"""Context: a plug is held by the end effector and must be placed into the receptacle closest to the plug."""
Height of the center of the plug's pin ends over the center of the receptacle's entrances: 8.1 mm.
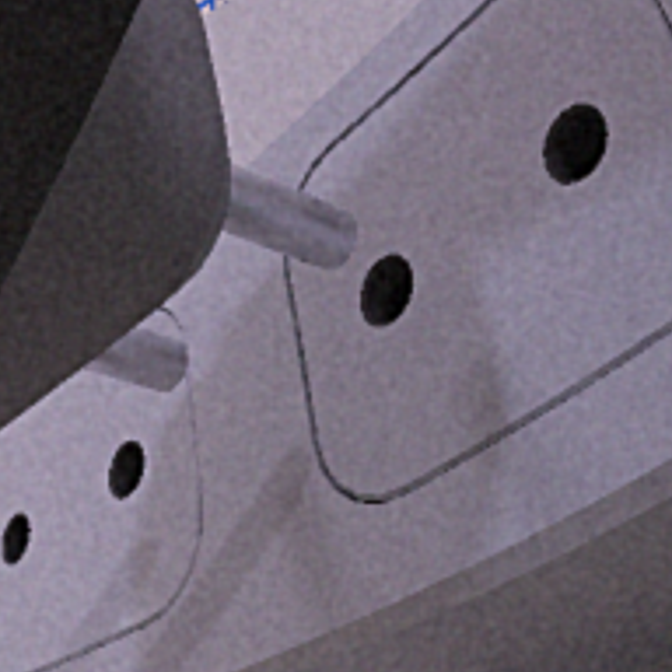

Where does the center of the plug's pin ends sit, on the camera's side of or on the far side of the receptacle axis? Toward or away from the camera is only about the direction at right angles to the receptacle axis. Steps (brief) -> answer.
Tip at (253, 309), receptacle at (477, 221)
Gap along the axis ≈ 8.1 mm
Pushed straight in, it lands at (329, 334)
Its miss has a component of 99.0 px away from the camera
Scale that way ≈ 9.06 px/mm
Offset = 99.0 / 9.06 = 10.9 mm
=> Far side
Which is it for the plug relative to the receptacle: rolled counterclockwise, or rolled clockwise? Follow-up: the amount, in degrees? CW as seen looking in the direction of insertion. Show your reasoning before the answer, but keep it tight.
Across its tip, its midline runs from (249, 285) to (257, 333)
Matched to the receptacle, that would run from (249, 285) to (257, 333)
So it's rolled about 0°
=> 0 deg
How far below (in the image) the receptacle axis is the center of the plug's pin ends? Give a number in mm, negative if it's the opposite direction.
+11.6
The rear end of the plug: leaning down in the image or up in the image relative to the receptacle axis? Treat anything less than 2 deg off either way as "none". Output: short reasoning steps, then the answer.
Tip at (253, 309)
10 mm back along its center line: (148, 273)
If it were straight, that would be at (147, 273)
The difference has a component of 0.5 px up in the image
At about 14.33 px/mm, that's 0.5 / 14.33 = 0.0 mm
Its rear end leans asin(0.0 / 10) = 0° that way
=> none
